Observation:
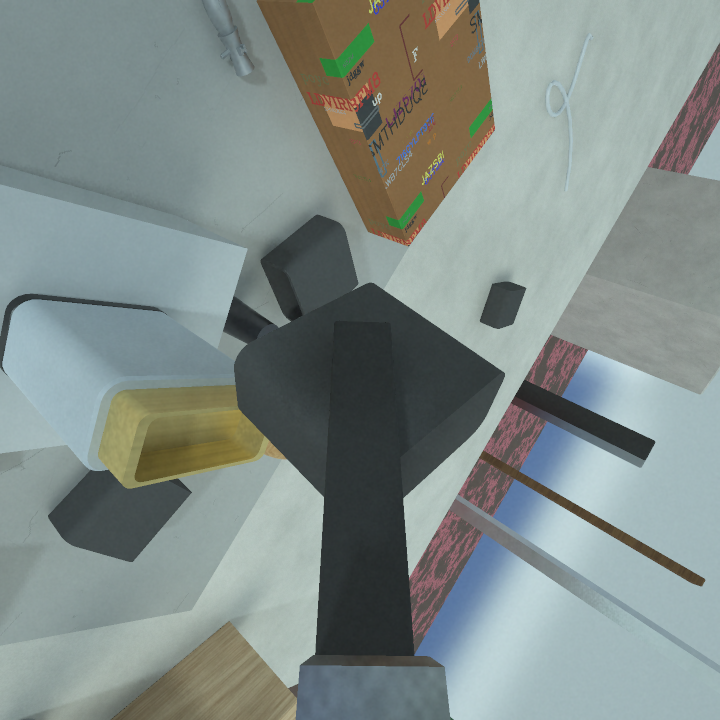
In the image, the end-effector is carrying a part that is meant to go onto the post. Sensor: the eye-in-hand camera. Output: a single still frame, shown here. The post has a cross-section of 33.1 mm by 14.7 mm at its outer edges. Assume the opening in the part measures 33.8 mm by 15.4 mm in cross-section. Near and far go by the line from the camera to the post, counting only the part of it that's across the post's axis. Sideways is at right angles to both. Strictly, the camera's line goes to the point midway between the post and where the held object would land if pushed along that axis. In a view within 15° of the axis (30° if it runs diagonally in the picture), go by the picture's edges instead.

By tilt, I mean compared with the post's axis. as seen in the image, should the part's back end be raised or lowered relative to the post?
it should be raised.

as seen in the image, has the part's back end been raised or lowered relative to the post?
it's been lowered.

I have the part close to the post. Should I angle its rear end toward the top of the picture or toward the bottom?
Top

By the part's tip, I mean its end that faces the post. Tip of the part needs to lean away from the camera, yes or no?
Yes

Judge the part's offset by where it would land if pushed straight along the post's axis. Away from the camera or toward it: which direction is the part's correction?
Toward the camera.

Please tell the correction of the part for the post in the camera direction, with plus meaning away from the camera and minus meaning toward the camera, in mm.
-4.7 mm

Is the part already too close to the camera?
No

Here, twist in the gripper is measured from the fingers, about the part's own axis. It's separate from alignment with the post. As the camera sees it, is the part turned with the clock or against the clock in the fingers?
with

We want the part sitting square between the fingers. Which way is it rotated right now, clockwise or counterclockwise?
Right now it's rotated clockwise, by 2°.

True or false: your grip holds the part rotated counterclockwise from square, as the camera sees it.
False

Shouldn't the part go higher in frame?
No

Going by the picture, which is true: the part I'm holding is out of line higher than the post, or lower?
higher

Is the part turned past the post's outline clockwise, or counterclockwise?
counterclockwise
